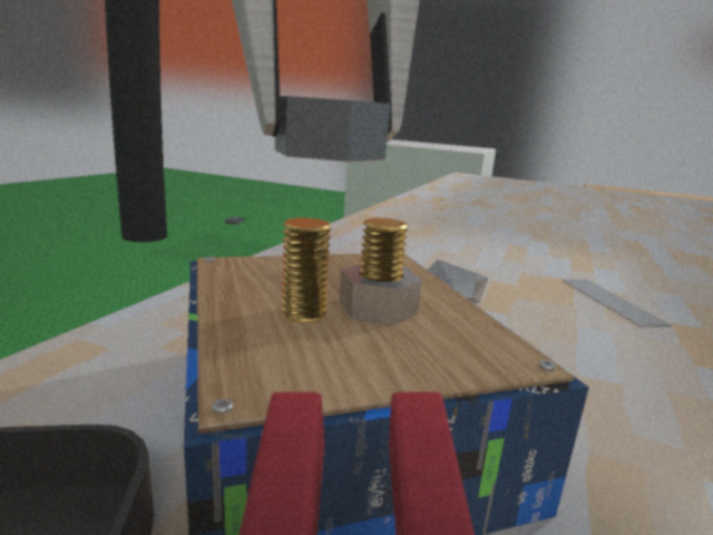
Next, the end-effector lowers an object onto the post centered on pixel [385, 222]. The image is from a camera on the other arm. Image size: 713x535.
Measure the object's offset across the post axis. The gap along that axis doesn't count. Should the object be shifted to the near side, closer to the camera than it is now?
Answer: No

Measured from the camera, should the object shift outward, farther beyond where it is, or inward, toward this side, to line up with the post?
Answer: Outward

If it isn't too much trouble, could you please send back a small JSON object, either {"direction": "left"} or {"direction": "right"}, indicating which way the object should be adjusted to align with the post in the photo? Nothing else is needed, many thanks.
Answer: {"direction": "right"}

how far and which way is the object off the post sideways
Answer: 18 mm left
